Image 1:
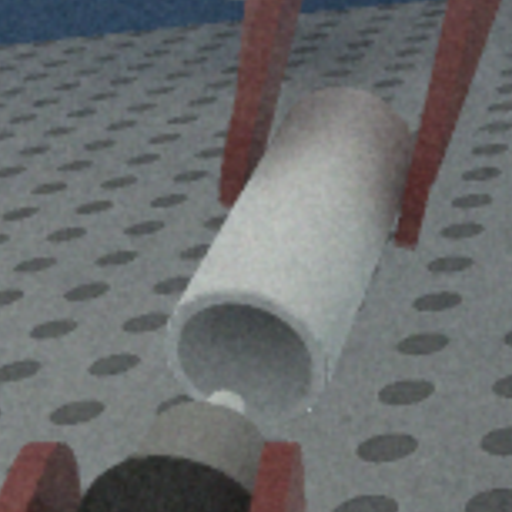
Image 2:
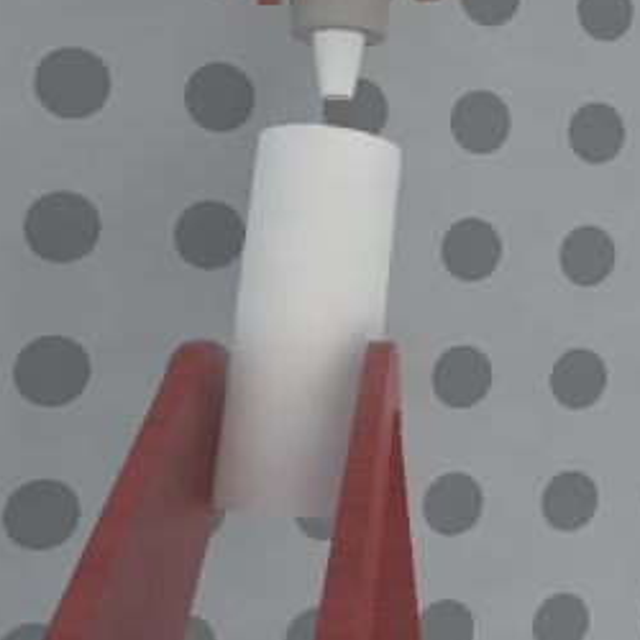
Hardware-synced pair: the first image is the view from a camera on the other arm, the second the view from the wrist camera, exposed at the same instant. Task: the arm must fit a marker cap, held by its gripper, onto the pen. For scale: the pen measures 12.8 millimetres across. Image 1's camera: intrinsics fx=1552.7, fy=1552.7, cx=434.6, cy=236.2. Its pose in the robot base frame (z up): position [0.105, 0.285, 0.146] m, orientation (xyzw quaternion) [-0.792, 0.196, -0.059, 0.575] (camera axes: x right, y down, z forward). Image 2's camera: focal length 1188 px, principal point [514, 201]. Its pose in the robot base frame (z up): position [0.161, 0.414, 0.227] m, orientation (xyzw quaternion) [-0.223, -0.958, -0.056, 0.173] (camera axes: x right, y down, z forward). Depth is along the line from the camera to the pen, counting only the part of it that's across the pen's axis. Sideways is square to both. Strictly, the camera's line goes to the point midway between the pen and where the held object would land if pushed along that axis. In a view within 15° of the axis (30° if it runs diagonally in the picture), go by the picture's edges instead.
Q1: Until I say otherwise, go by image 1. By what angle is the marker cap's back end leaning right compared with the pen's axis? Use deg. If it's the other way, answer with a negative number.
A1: 3

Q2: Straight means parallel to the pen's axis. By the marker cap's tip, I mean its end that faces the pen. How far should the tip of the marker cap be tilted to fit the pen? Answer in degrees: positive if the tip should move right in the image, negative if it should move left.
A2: +3°

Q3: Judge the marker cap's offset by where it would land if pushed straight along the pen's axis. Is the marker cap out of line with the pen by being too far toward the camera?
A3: Yes

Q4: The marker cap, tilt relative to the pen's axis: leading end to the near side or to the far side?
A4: far side

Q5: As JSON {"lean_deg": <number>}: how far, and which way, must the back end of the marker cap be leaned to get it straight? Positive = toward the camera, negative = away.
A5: {"lean_deg": -6}
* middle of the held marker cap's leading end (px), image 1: [244, 360]
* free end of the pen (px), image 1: [226, 407]
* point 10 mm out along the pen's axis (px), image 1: [247, 351]
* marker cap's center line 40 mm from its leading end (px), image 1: [342, 160]
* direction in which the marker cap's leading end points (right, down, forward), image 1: [-0.19, 0.53, -0.82]
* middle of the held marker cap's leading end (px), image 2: [331, 143]
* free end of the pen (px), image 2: [336, 97]
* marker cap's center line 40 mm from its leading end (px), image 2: [290, 485]
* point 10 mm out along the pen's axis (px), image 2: [334, 178]
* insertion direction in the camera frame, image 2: [0.01, -0.99, 0.12]
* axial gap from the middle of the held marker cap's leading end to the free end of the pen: 6 mm
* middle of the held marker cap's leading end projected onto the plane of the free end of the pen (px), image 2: [332, 94]
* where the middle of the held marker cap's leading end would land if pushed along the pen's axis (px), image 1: [231, 394]

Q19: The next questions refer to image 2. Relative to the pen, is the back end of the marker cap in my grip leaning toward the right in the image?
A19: No

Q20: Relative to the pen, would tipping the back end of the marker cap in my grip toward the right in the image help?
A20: Yes
